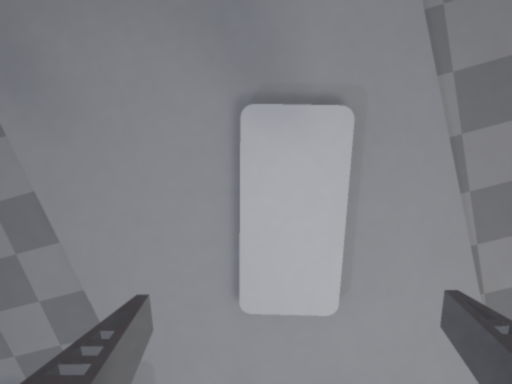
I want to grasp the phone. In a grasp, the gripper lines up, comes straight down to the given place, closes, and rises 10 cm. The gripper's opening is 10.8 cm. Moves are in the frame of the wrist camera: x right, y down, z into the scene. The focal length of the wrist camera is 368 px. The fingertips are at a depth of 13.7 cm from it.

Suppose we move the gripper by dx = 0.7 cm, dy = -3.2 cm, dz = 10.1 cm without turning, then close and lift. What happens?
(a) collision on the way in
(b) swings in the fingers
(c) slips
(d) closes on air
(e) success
e

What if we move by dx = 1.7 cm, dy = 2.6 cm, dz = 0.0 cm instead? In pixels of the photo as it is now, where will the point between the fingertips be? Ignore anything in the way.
[341, 381]

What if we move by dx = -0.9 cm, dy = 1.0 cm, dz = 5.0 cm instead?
[267, 299]

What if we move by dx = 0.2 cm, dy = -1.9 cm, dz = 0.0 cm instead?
[300, 260]

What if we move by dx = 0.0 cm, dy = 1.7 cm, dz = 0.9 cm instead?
[292, 345]

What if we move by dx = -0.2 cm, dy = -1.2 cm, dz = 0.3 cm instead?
[290, 277]

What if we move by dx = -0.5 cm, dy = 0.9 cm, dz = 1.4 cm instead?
[278, 321]
